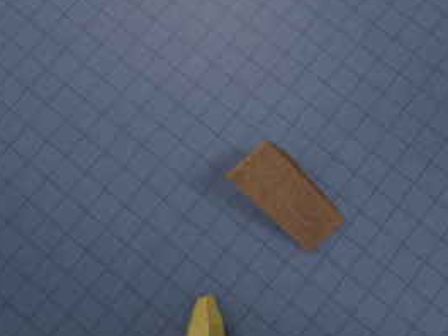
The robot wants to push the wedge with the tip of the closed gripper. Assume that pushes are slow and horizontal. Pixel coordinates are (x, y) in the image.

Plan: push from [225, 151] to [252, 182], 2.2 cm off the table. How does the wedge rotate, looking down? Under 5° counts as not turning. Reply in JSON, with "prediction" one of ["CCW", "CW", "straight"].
{"prediction": "CCW"}
